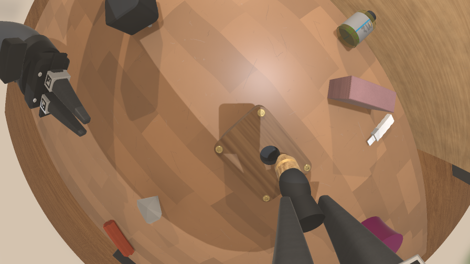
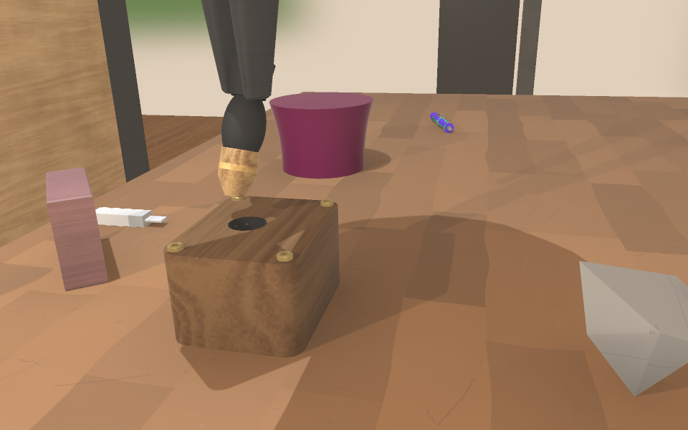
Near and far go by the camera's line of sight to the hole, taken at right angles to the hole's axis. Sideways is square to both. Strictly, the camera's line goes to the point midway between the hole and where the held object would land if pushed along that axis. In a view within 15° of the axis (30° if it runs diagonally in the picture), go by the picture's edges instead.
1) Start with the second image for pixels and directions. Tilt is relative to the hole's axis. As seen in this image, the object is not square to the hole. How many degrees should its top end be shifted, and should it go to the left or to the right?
13 degrees, to the left
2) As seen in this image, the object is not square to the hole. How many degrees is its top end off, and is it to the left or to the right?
13 degrees, to the right
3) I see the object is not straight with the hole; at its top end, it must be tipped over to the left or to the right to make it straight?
It must be tipped to the left.
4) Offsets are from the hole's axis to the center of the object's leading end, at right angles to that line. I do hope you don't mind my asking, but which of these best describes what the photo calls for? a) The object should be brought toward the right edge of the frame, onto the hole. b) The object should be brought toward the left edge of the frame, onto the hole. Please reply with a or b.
a
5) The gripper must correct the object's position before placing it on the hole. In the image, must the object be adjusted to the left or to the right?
To the right
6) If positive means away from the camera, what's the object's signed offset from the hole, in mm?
+7.2 mm
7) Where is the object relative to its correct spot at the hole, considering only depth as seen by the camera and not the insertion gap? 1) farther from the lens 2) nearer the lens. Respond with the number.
1
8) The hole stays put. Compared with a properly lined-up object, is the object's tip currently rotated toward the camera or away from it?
The tip is rotated 15° toward the camera.
